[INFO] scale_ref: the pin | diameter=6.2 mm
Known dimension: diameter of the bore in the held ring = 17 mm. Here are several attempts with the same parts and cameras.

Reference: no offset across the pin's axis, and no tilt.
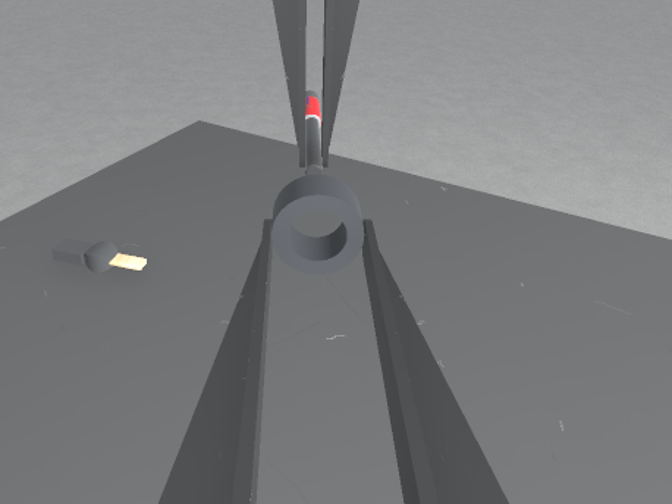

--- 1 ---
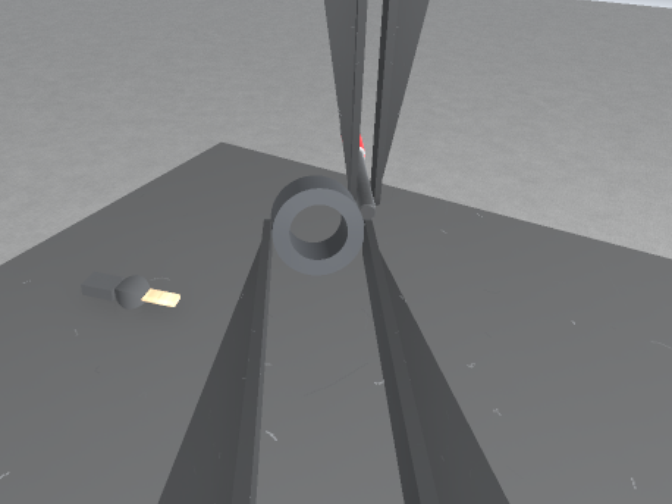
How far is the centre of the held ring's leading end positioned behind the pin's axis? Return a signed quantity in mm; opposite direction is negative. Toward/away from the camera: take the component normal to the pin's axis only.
-8
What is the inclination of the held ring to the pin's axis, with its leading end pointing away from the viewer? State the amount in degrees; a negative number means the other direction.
+8
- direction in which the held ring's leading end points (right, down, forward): [-0.05, -0.27, 0.96]

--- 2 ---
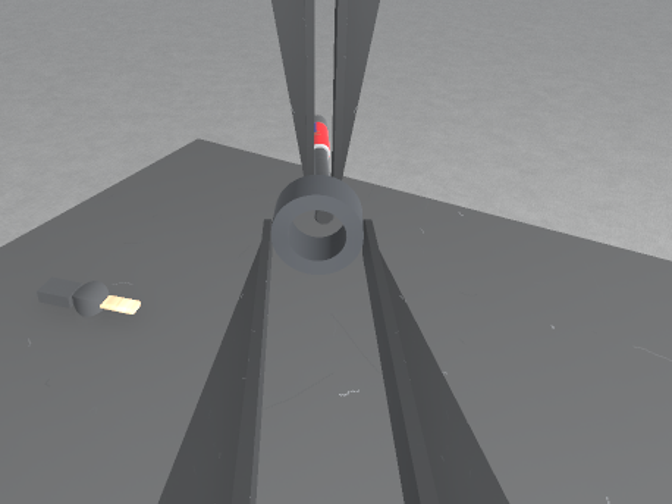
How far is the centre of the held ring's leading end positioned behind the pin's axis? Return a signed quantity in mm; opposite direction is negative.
-2
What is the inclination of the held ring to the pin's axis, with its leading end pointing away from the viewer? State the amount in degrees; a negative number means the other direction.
0
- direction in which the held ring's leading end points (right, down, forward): [0.08, -0.42, 0.90]

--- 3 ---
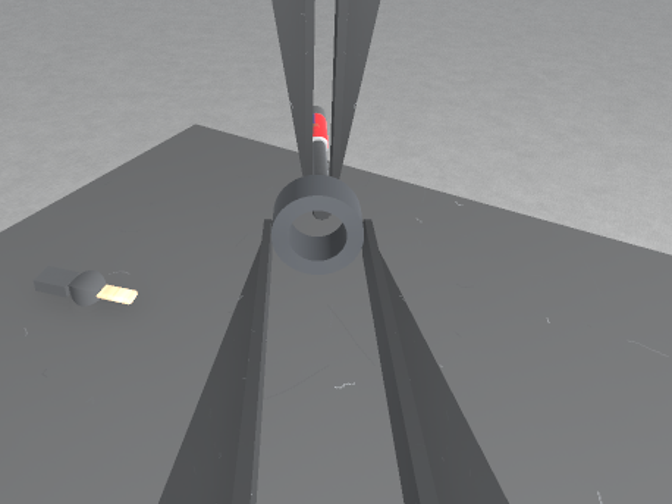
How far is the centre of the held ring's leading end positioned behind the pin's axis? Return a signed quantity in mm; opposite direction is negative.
0
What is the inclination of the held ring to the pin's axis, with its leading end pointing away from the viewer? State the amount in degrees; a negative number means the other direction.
+1
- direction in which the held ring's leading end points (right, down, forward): [0.04, -0.44, 0.90]

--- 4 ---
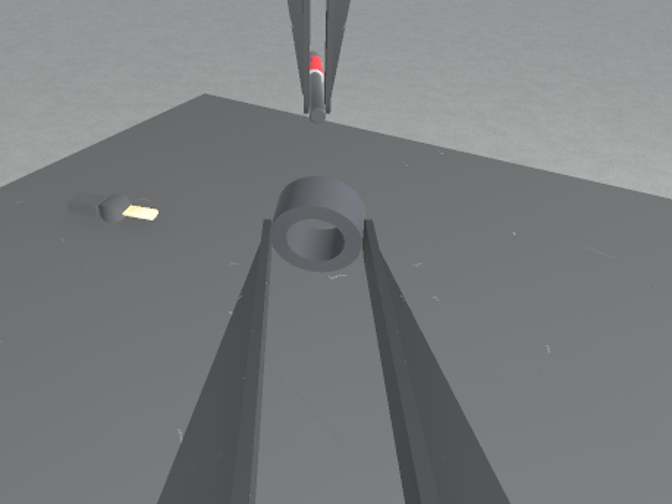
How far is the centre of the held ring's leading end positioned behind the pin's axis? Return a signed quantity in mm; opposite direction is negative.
+11
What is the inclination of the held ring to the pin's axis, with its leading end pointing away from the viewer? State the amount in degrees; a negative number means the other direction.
-13
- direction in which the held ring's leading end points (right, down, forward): [0.17, -0.62, 0.76]

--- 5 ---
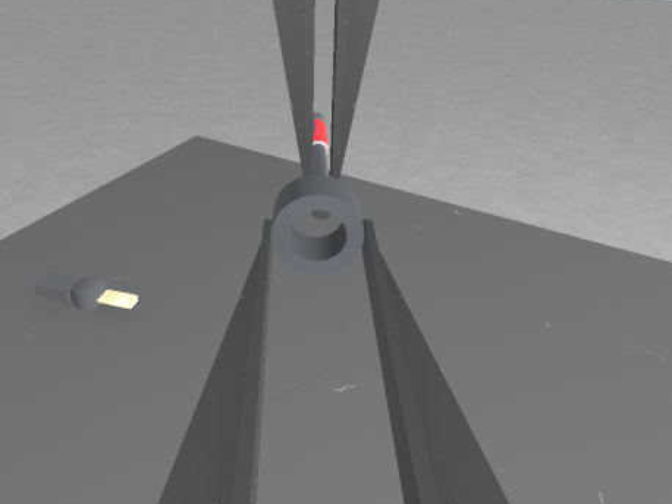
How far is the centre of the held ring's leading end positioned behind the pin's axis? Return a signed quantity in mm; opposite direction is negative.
-1
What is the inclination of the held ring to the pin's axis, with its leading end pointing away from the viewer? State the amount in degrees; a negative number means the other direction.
0
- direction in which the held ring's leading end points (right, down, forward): [0.02, -0.43, 0.90]

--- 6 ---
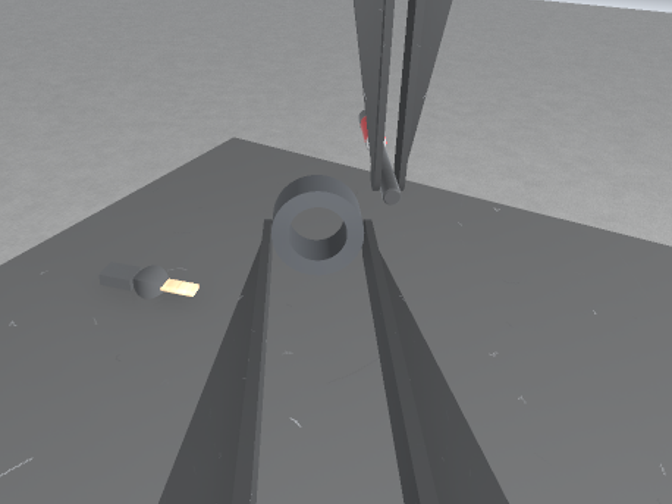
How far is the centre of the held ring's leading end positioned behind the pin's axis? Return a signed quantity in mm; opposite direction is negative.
-6
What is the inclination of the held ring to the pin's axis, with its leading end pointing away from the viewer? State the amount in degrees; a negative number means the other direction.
+4
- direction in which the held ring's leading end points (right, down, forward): [0.03, -0.34, 0.94]
